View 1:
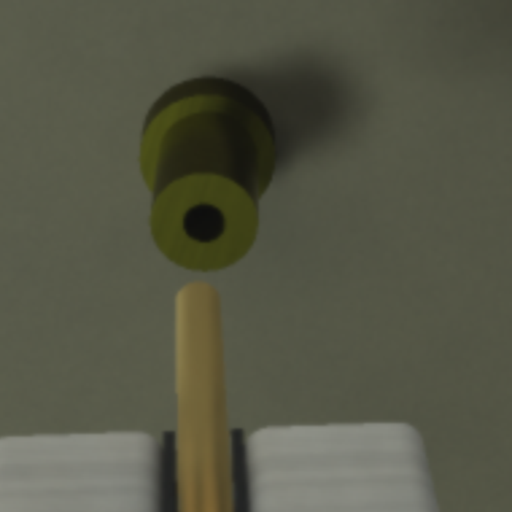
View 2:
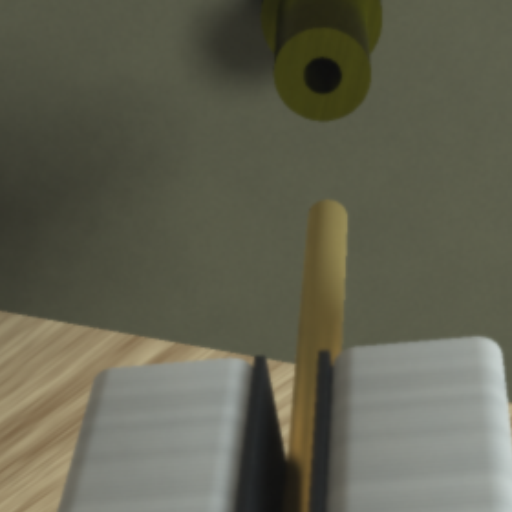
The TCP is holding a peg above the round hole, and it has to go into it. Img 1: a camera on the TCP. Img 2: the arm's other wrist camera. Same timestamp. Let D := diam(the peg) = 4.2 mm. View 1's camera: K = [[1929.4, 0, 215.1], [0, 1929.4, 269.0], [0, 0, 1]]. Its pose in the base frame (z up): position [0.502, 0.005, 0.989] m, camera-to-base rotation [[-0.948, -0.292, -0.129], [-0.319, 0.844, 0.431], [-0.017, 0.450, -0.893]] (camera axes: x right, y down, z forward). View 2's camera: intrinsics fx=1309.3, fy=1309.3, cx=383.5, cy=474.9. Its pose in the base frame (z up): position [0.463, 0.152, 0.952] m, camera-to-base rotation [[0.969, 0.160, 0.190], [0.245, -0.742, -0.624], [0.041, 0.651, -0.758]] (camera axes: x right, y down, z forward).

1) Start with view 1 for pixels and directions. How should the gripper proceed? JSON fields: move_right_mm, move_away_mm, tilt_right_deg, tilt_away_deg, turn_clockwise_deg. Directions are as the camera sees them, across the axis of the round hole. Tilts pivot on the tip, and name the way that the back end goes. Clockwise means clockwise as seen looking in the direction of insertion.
{"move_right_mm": 0.2, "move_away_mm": 4.2, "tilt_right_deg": -2, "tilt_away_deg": 0, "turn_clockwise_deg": 0}
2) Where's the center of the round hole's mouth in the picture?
[204, 223]
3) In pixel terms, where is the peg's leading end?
[198, 298]
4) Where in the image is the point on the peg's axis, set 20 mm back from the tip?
[202, 408]
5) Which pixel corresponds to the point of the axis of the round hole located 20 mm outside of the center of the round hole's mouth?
[199, 312]
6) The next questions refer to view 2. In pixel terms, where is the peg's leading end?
[327, 214]
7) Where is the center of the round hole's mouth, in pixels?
[322, 75]
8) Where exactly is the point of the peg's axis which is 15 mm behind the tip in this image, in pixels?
[322, 293]
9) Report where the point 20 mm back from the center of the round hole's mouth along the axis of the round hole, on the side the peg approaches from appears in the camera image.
[323, 155]
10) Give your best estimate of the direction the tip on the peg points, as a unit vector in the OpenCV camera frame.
[0.00, -0.66, 0.75]
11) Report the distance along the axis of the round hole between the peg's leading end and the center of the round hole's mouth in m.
0.0252 m
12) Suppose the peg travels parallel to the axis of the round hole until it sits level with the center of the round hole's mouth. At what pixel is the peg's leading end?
[326, 109]
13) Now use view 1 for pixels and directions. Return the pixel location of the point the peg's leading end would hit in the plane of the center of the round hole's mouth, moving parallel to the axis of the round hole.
[204, 187]
